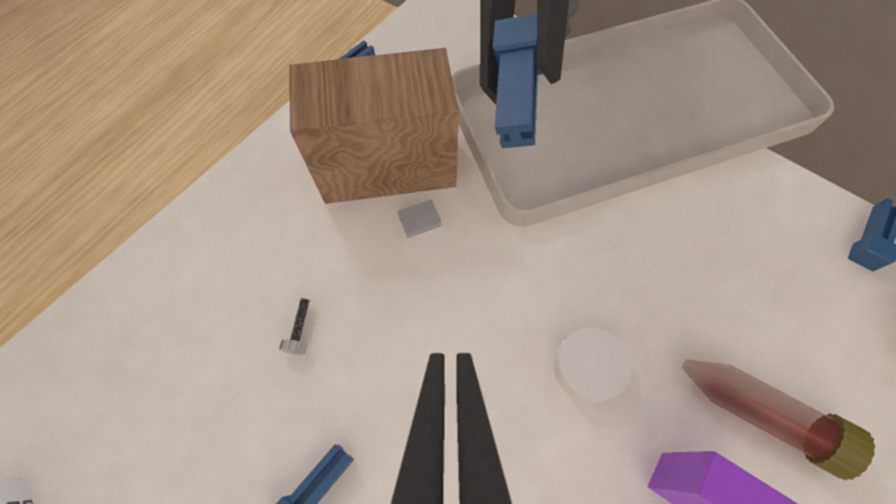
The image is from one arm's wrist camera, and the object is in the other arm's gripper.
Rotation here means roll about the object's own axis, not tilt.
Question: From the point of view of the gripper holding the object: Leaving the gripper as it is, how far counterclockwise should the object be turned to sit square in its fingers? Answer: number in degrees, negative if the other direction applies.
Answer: -19
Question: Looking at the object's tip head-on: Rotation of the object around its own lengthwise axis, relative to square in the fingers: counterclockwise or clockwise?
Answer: Clockwise
